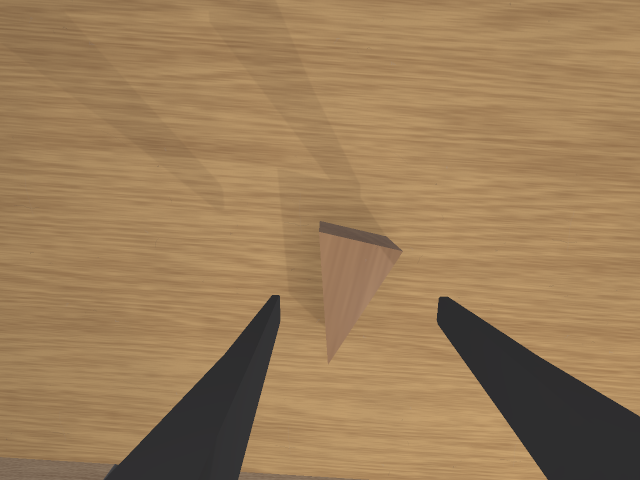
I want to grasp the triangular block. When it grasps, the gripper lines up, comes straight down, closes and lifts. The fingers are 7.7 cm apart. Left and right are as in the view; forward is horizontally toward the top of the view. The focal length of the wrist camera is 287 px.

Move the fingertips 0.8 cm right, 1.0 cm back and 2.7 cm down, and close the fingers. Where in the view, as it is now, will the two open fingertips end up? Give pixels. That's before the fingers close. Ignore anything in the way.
(301, 302) and (431, 303)

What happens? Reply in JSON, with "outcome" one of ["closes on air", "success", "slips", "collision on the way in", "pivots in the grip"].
{"outcome": "success"}

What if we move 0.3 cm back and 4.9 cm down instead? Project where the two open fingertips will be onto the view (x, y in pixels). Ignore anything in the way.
(291, 278) and (408, 279)

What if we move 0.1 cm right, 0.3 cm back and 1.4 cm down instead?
(286, 301) and (429, 302)
